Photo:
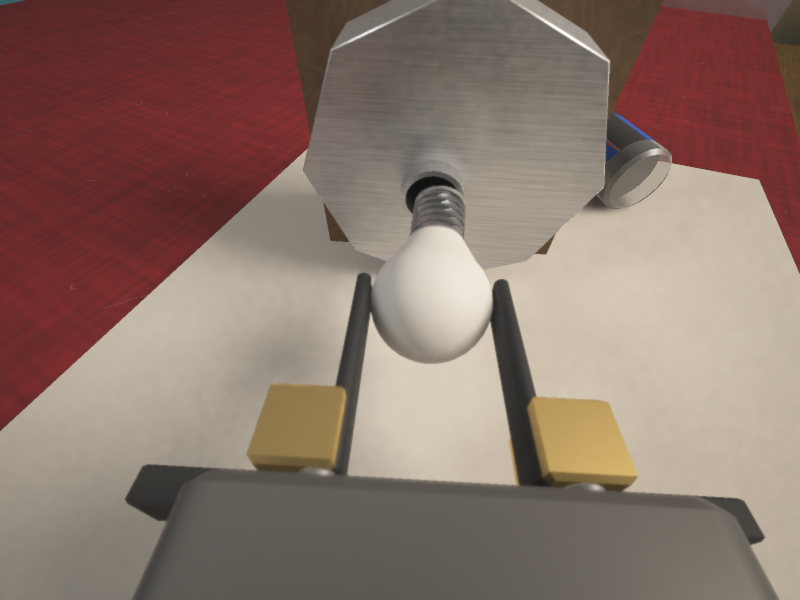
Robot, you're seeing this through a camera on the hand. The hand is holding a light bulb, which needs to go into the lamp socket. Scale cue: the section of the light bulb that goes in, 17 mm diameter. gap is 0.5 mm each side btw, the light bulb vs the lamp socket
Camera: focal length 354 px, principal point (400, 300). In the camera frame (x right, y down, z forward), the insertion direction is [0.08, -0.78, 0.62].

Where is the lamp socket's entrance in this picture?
(431, 200)
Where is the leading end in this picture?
(439, 204)
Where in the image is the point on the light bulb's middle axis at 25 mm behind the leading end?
(433, 266)
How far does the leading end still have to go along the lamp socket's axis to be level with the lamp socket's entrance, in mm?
4.4 mm
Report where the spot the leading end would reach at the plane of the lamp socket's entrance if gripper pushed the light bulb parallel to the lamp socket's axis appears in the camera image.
(440, 196)
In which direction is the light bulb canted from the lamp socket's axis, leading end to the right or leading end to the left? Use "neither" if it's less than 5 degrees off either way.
neither
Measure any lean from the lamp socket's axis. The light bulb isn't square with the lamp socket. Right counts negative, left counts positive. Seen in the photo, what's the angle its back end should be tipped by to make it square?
-3°
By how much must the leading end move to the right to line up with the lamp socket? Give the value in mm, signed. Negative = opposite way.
-2.7
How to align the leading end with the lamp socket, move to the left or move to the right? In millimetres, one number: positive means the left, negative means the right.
2.7
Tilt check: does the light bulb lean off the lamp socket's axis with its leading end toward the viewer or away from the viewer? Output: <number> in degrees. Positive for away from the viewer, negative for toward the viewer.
-9
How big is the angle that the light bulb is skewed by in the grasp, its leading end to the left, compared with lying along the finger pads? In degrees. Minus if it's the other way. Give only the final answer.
-4
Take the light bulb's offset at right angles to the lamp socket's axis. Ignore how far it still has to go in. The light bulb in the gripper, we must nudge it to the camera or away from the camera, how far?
Away from the camera, 1.6 mm.
